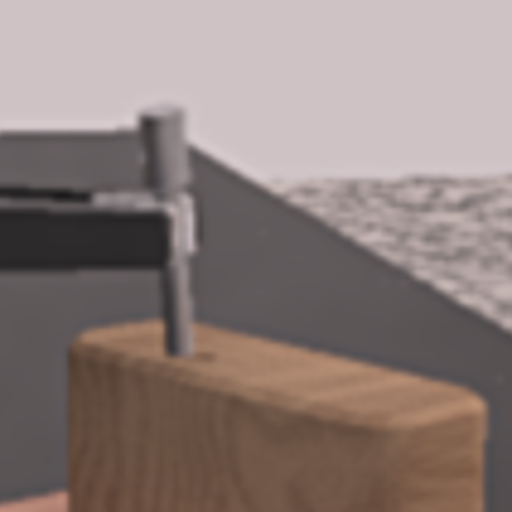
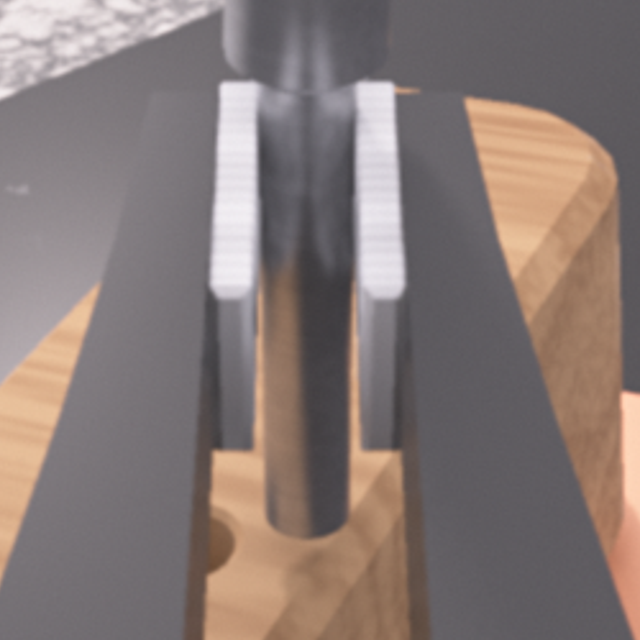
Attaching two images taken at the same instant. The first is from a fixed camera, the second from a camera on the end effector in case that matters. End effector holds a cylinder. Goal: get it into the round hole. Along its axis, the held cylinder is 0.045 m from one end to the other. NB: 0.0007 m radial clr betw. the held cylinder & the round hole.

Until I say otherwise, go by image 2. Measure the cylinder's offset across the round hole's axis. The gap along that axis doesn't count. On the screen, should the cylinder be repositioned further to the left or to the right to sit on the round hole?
It should be repositioned further to the left.
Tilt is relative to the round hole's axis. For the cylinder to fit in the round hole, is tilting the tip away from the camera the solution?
No
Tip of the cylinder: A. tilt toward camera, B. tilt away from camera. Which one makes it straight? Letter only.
A
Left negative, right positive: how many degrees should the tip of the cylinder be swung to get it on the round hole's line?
5°
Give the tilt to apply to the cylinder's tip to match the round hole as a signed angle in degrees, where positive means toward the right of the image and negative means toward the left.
+5°
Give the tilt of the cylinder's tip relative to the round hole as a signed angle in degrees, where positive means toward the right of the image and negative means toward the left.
-5°
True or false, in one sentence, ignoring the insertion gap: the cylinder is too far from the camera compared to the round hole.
False, it is not too far from the camera.
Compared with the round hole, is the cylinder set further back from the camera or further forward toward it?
Further forward
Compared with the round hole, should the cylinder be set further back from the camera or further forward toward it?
Further back
